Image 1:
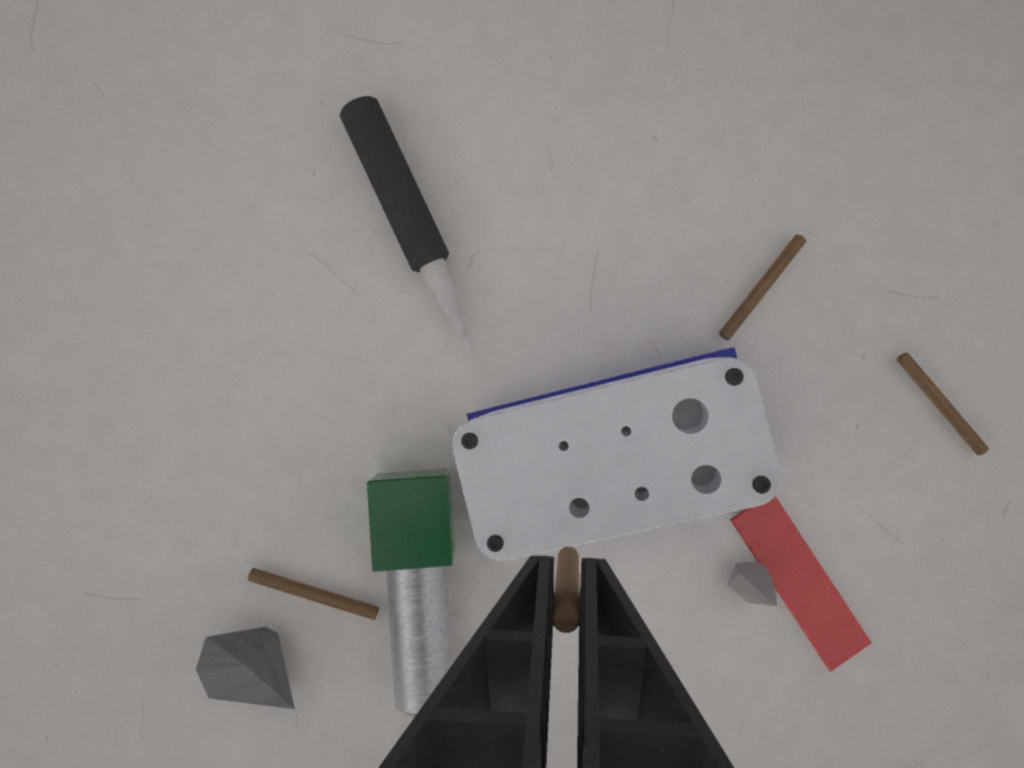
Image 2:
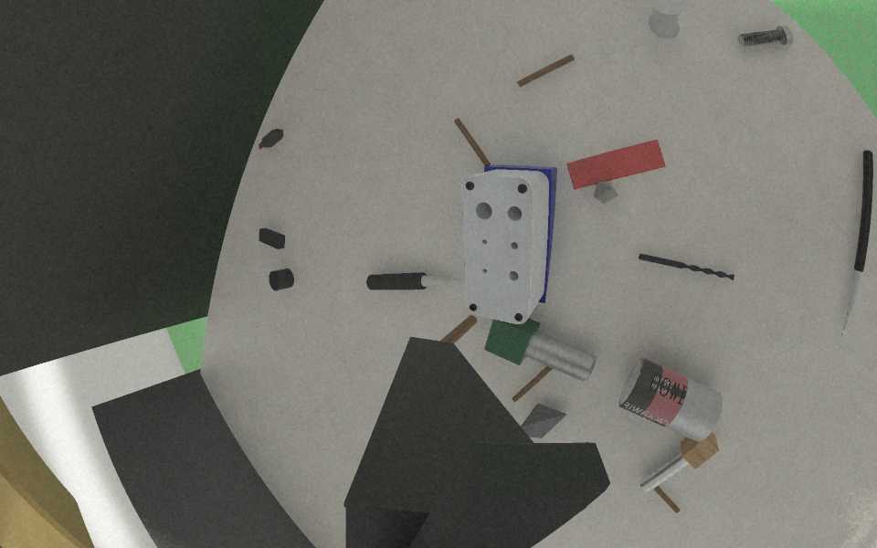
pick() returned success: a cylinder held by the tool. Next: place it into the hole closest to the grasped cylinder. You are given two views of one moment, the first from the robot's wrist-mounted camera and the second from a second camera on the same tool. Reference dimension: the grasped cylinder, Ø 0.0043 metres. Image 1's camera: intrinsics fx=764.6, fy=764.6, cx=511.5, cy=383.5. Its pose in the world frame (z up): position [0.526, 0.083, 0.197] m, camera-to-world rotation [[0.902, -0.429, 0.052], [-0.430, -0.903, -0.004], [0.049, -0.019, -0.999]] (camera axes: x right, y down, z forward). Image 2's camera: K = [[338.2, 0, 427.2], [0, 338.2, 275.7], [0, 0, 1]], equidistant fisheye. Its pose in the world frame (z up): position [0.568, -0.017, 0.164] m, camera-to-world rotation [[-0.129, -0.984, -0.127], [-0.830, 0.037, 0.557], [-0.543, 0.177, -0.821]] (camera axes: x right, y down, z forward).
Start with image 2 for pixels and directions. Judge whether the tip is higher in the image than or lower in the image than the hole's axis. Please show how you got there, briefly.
Tip at (472, 319), hole at (513, 275)
Gap along the axis ≈ 51.4 mm
Pushed straight in, it lands at (514, 274)
Its miss has a component of 1.2 px up in the image
Scale that way ≈ 1.68 px/mm
Offset = 1.2 / 1.68 = 0.7 mm
Answer: higher

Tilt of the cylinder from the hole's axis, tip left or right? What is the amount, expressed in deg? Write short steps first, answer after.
Tip at (472, 319)
20 mm back along its center line: (448, 340)
If it were straight, that would be at (449, 344)
The difference has a component of 0.9 px left
At about 2.47 px/mm, that's 0.9 / 2.47 = 0.4 mm
Its back end leans asin(0.4 / 20) = 1° that way, so its tip points right
Answer: right, 1°

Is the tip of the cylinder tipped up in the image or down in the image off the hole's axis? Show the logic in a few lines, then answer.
Tip at (472, 319)
20 mm back along its center line: (448, 340)
If it were straight, that would be at (449, 344)
The difference has a component of 2.8 px up in the image
At about 2.13 px/mm, that's 2.8 / 2.13 = 1.3 mm
Its back end leans asin(1.3 / 20) = 4° that way, so its tip points down in the image
Answer: down

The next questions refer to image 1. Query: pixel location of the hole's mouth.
(579, 507)

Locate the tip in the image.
(568, 556)

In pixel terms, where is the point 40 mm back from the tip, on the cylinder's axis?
(566, 616)

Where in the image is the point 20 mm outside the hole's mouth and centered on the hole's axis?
(574, 523)

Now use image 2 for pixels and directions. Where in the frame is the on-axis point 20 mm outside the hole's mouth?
(500, 290)

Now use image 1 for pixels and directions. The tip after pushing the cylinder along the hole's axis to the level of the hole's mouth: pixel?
(581, 508)

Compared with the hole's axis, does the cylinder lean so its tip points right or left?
left
